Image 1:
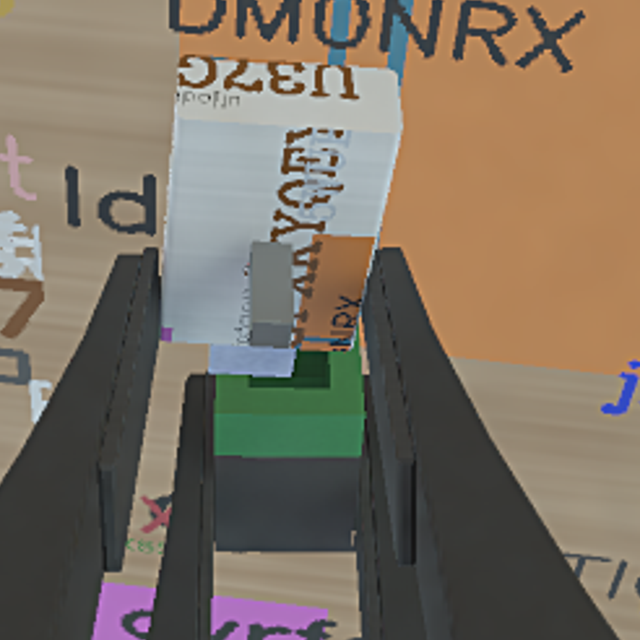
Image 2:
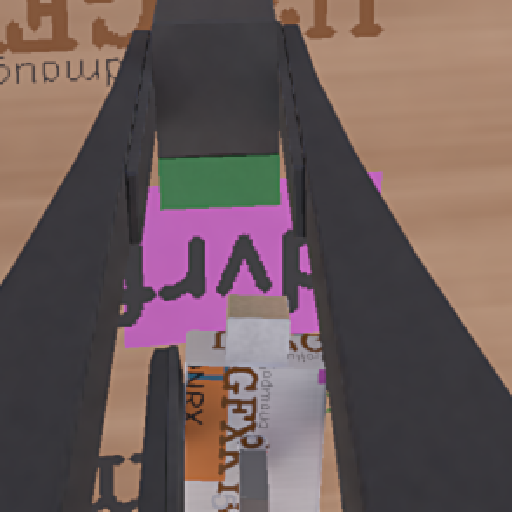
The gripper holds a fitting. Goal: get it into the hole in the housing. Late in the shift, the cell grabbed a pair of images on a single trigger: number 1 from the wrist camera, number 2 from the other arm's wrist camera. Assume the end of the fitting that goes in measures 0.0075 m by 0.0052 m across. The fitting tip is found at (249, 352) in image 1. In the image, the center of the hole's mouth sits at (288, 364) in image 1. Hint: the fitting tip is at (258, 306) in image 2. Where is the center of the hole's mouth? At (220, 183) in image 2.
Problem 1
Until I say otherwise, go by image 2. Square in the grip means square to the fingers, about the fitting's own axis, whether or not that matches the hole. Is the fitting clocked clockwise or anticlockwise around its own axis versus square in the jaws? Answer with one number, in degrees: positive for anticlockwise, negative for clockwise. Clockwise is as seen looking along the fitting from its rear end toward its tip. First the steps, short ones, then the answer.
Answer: Across its tip, its midline runs from (227, 305) to (289, 307)
Square in the fingers, that would run from (227, 305) to (289, 307)
So it's rolled about 0°
Answer: 0
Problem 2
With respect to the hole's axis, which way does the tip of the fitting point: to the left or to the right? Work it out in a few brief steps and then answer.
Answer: Tip at (258, 306)
20 mm back along its center line: (250, 455)
If it were straight, that would be at (262, 449)
The difference has a component of 12.3 px to the left
At about 7.98 px/mm, that's 12.3 / 7.98 = 1.5 mm
Its rear end leans asin(1.5 / 20) = 4° that way, so its tip points to the right
Answer: Right
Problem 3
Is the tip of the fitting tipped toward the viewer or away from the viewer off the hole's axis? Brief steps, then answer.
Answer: Tip at (258, 306)
20 mm back along its center line: (250, 455)
If it were straight, that would be at (262, 449)
The difference has a component of 6.1 px toward the viewer
At about 5.98 px/mm, that's 6.1 / 5.98 = 1.0 mm
Its rear end leans asin(1.0 / 20) = 3° that way, so its tip points away from the viewer
Answer: Away
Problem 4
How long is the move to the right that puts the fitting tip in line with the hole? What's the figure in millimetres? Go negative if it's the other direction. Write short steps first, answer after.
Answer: Tip at (258, 306), hole at (220, 183)
Gap along the axis ≈ 12.0 mm
Pushed straight in, it lands at (255, 216)
Its miss has a component of 33.7 px to the right
Scale that way ≈ 8.1 px/mm
Offset = 33.7 / 8.1 = 4.2 mm
Answer: -4.2
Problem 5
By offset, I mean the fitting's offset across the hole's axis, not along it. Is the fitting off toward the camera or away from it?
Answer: toward
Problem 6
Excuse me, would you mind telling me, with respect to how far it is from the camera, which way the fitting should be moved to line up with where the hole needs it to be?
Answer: Farther from the camera
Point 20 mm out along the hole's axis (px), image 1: (296, 224)
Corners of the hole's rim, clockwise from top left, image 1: (248, 341), (328, 342), (330, 388), (248, 387)
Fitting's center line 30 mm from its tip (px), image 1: (285, 118)
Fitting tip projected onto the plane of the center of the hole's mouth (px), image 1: (247, 433)
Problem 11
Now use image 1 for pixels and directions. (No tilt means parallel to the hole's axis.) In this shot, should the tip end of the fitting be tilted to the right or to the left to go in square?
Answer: It should be tilted to the right.
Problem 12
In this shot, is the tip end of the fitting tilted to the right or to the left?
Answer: It's tilted to the left.
